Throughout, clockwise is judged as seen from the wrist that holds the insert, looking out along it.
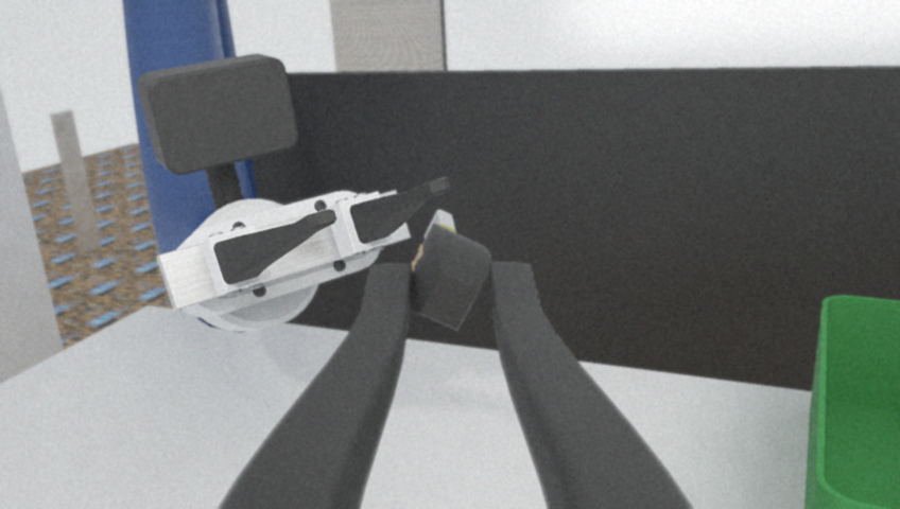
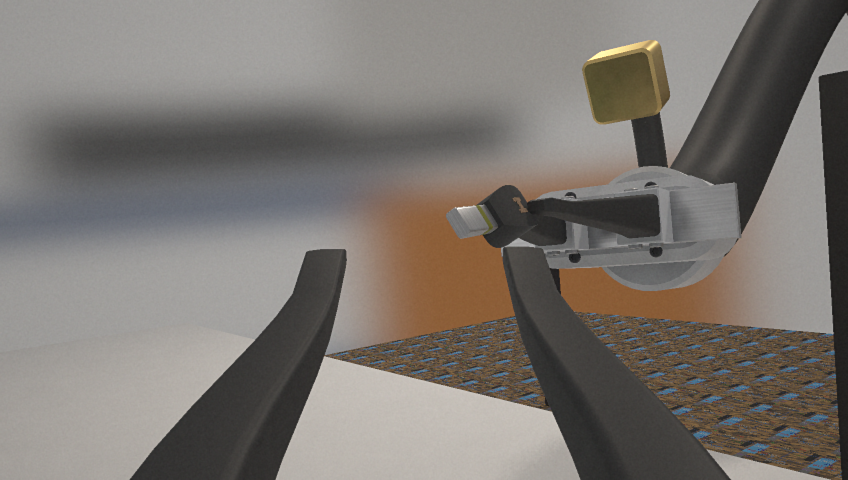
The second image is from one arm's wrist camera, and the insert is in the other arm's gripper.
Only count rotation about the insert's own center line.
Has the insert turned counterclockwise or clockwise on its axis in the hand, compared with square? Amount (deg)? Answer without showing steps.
clockwise, 27 degrees

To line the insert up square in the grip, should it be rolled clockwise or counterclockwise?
counterclockwise

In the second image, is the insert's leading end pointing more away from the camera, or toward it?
toward
